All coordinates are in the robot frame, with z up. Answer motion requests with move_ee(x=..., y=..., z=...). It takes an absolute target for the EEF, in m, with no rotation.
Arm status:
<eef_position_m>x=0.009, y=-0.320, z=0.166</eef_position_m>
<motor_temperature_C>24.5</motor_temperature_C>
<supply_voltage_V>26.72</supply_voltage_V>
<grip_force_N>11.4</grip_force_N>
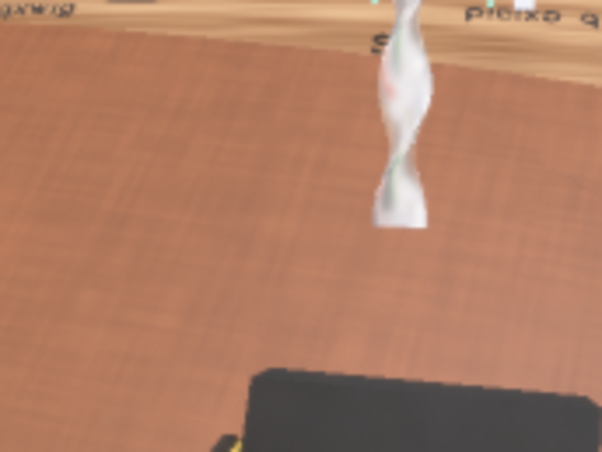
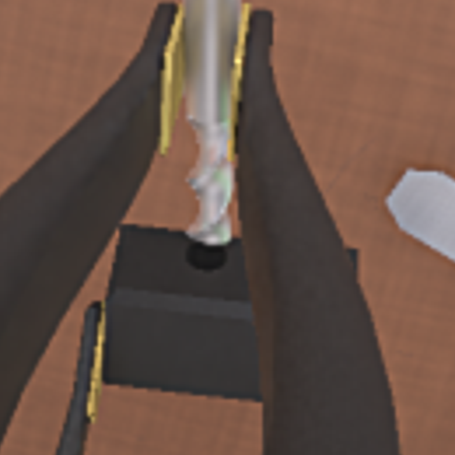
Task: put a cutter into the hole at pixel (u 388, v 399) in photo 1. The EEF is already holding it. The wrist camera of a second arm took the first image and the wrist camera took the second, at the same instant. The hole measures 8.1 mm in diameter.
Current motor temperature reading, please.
24.5 C
